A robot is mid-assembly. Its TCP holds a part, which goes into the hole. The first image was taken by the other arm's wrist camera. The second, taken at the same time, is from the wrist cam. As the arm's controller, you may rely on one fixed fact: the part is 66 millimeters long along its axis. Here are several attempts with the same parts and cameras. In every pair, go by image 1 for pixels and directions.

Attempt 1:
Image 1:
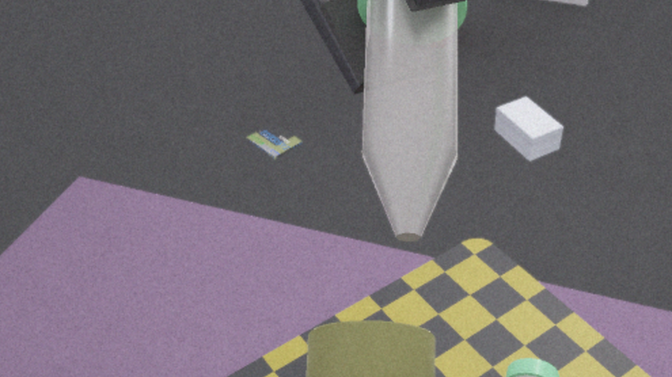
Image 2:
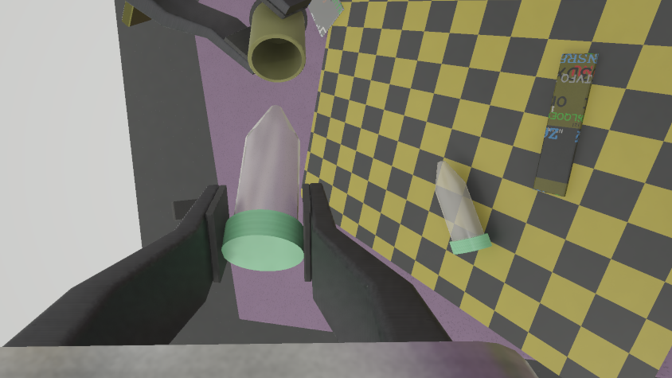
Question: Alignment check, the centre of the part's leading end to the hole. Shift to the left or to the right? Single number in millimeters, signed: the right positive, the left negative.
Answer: -7.4

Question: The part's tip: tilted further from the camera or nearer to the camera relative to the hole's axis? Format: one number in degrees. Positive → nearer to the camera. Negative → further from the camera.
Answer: -2.0

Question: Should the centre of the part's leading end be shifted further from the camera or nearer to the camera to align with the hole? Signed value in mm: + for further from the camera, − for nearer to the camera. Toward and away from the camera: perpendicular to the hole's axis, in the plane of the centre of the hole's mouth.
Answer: -3.1

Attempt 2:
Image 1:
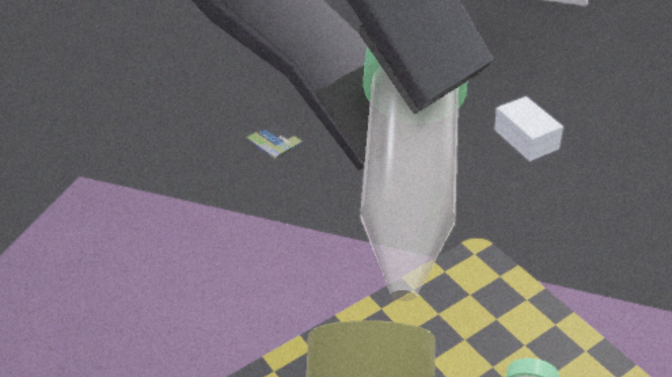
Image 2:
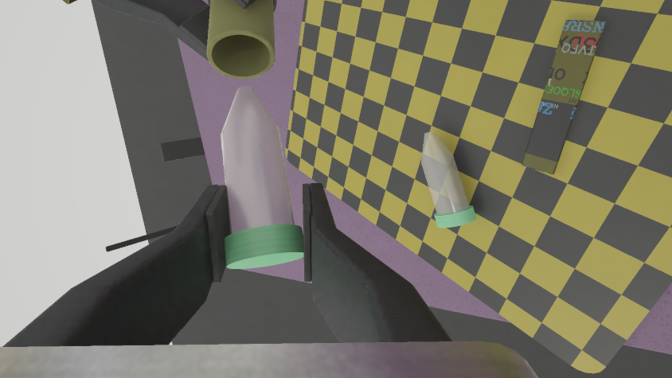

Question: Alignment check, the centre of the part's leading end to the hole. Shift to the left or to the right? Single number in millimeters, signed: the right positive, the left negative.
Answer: -6.5

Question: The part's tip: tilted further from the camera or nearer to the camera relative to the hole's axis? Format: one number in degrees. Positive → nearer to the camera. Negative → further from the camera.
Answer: 8.0

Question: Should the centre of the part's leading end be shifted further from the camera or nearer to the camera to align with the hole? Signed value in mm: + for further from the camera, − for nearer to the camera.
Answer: -3.3

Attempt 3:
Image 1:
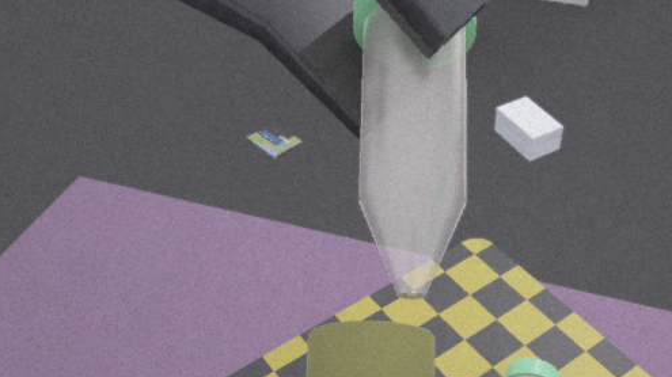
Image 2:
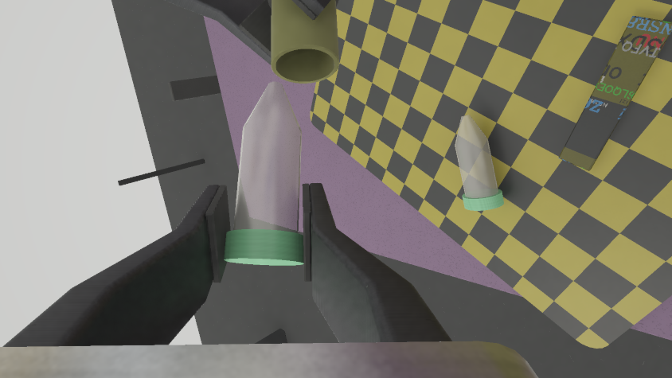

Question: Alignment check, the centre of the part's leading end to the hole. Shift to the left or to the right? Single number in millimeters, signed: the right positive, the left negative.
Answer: -7.7

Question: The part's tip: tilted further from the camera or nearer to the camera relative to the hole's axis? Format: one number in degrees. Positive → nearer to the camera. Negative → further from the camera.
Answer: -3.2

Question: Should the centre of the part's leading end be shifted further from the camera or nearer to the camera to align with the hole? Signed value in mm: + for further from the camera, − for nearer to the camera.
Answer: 9.1

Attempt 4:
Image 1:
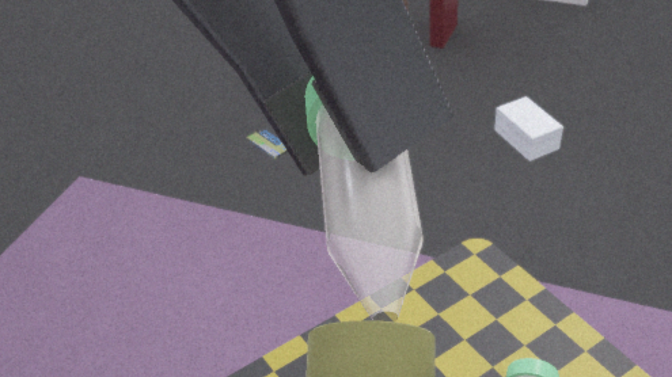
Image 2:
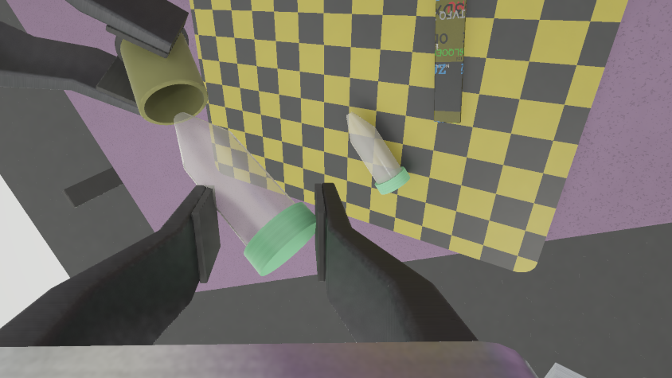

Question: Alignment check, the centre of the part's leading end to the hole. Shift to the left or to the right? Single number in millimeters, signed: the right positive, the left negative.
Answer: -2.6

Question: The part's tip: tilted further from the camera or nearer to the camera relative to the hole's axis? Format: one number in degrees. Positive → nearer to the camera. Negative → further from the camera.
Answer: 15.1

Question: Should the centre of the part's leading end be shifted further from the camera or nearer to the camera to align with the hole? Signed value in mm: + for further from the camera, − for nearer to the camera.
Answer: -1.1

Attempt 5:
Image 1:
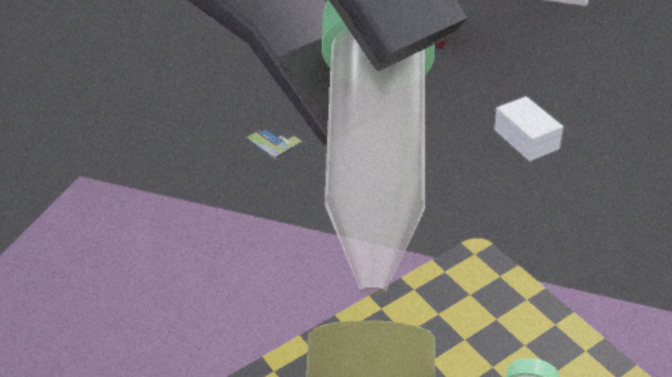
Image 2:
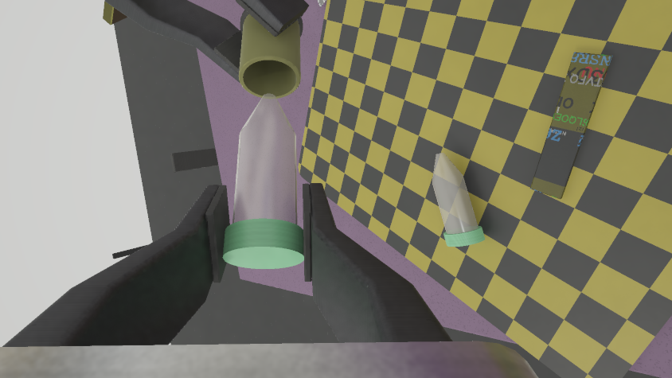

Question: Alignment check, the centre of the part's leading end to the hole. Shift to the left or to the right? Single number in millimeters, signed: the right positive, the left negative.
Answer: 0.0

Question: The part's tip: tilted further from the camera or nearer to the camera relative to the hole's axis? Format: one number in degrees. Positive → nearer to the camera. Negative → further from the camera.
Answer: 0.0

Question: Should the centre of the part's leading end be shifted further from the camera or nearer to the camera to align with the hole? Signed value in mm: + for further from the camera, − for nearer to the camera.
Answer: 0.0
